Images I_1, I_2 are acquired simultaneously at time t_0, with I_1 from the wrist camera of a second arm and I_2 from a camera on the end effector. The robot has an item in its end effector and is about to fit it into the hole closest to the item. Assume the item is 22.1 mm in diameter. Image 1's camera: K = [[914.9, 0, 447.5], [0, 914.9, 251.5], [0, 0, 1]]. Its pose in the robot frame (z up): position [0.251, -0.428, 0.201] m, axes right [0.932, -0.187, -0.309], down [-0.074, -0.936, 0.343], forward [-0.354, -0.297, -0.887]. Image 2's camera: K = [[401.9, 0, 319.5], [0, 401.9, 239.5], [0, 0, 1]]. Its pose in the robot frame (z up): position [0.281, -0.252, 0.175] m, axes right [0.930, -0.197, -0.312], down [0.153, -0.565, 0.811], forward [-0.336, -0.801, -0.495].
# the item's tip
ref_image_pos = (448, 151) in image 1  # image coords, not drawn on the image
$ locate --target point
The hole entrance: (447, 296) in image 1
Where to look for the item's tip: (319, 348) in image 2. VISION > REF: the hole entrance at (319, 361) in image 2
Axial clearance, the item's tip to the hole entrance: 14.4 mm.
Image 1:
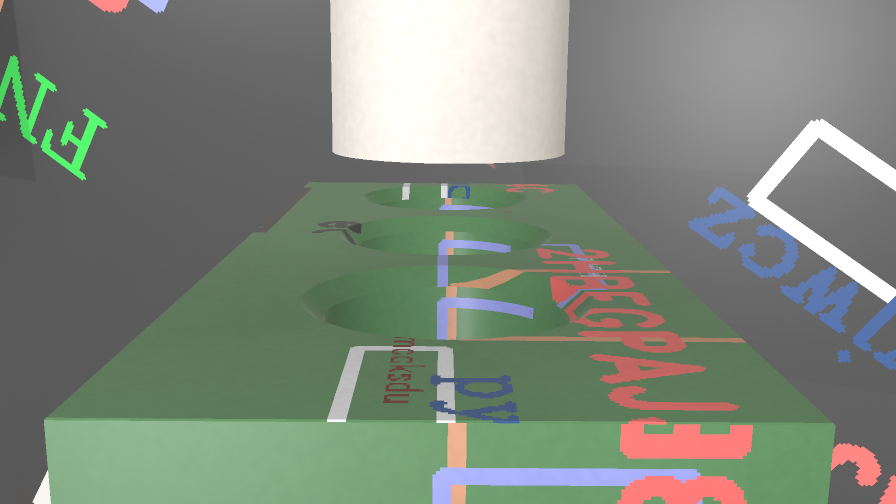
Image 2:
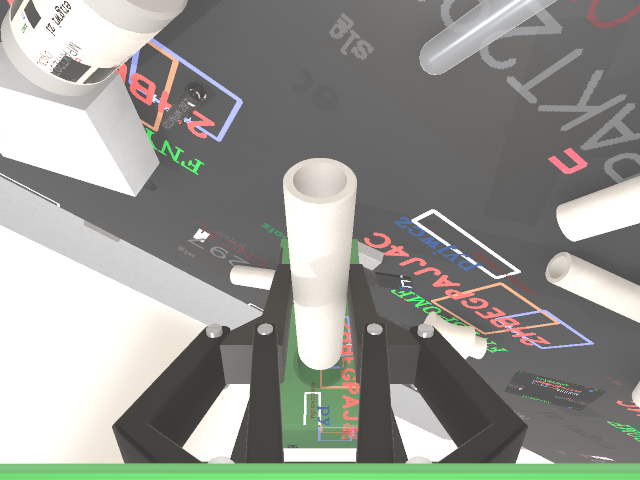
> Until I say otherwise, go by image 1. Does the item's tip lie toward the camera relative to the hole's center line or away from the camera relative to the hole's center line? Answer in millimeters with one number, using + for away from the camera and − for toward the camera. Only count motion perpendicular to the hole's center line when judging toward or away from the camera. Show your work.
Image 1: tip at (448, 151), hole at (447, 296)
Image 2: tip at (319, 348), hole at (319, 361)
Let g be the gap along the axis, d the offset away from image 1's camera, and s the offset to the right in image 1
s ≈ 0.0 mm
In image 1 it looks 14.0 mm out along the axis: 0.97 g + 0.25 d = 14.0
In image 2 it looks 6.1 mm out along the axis: 0.41 g + 0.91 d - 0.01 s = 6.1
Solving: g = 14.4 mm, d = 0.2 mm
=> 0.2
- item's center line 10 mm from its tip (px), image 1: (449, 44)
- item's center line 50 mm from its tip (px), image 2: (319, 293)
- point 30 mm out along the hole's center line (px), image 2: (319, 334)
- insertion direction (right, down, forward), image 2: [0.00, 0.66, 0.75]
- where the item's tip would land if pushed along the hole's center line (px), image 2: (319, 361)
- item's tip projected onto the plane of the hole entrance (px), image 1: (447, 296)
